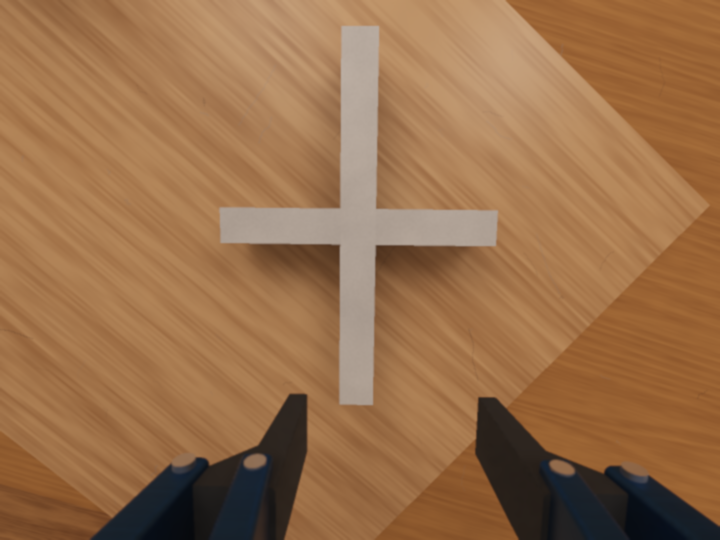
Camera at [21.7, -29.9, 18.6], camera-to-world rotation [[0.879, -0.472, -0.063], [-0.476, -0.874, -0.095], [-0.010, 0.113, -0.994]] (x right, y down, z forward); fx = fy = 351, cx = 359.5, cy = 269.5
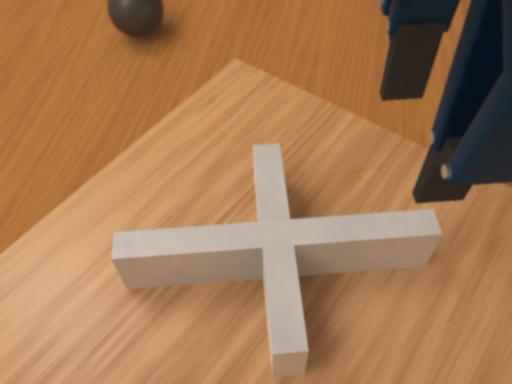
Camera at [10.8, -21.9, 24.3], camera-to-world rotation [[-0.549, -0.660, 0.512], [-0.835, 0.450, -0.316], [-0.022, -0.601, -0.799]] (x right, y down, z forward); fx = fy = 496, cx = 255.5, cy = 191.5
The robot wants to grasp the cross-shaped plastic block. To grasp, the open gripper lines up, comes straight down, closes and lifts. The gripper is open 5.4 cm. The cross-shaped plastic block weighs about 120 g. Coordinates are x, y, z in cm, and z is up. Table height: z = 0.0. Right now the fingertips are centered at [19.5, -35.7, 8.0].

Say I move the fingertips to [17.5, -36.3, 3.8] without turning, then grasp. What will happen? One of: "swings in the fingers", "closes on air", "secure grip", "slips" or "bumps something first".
closes on air

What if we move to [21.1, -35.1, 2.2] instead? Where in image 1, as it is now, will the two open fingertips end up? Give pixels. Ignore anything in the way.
[349, 331] and [461, 333]

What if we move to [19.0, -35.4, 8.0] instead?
[288, 421] and [457, 425]
